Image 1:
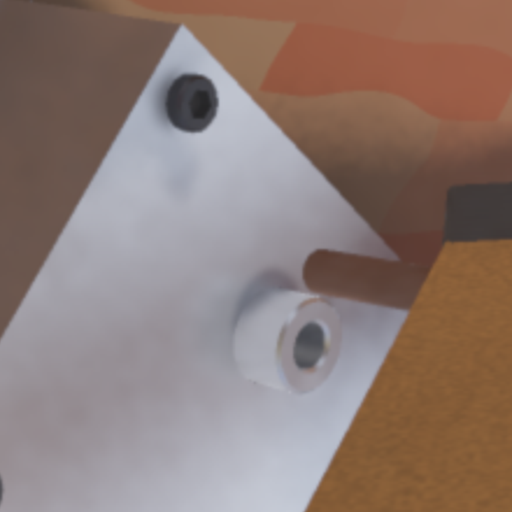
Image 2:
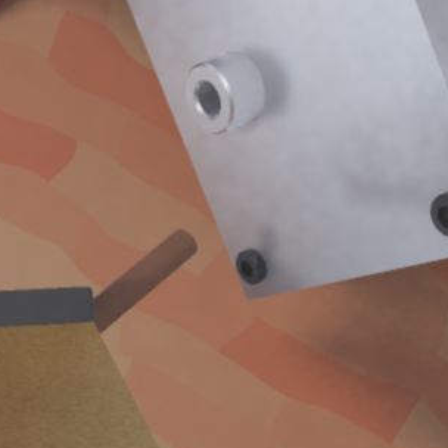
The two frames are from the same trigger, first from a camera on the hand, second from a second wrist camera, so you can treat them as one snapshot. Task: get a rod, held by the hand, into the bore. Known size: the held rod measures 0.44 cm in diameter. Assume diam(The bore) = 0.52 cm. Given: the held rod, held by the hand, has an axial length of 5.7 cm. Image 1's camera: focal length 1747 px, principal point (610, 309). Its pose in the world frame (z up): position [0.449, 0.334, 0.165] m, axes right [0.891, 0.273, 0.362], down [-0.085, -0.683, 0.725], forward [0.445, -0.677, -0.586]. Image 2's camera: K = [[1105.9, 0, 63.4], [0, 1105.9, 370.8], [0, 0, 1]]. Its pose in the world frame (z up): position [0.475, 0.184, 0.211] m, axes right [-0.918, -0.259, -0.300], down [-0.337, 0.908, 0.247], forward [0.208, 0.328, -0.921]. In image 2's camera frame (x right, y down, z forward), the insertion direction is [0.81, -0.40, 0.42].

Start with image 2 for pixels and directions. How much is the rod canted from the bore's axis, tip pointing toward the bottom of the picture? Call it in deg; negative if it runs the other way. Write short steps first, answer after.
Tip at (185, 241)
10 mm back along its center line: (140, 279)
If it were straight, that would be at (131, 266)
The difference has a component of 15.4 px toward the bottom of the picture
At about 7.09 px/mm, that's 15.4 / 7.09 = 2.2 mm
Its tail end leans asin(2.2 / 10) = 13° that way, so its tip points toward the top of the picture
Answer: -13
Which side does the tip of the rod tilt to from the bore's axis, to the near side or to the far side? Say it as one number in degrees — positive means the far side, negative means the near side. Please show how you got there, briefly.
If it were straight, the rod would be seen about 57° from end-on
It's seen about 55° from end-on
Its tail end leans 57 - 55 = 2° to the near side, so its tip points to the far side
Answer: +2
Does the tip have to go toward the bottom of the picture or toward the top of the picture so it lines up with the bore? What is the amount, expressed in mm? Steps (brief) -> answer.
Tip at (185, 241), bore at (207, 100)
Gap along the axis ≈ 11.5 mm
Pushed straight in, it lands at (244, 214)
Its miss has a component of 120.4 px toward the bottom of the picture
Scale that way ≈ 6.83 px/mm
Offset = 120.4 / 6.83 = 17.6 mm
Answer: 17.6 mm up
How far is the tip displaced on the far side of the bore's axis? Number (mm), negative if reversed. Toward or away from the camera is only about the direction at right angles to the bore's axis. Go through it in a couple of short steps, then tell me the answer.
Image 2: tip at (185, 241), bore at (207, 100)
Image 1: tip at (320, 271), bore at (312, 346)
Let g be the gap along the axis, d the offset away from image 2's camera, and s the offset downward in image 2
s ≈ 17.6 mm
In image 2 it looks 9.5 mm out along the axis: 0.8 g + 0.6 d - 0.04 s = 9.5
In image 1 it looks -7.2 mm across the axis (down is positive): -0.95 d - 0.31 s = -7.2
Solving: g = 11.4 mm, d = 1.8 mm
Answer: +1.8
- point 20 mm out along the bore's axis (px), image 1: (463, 385)
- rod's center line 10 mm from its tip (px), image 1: (387, 283)
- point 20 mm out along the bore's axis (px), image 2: (97, 142)
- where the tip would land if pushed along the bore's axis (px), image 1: (231, 250)
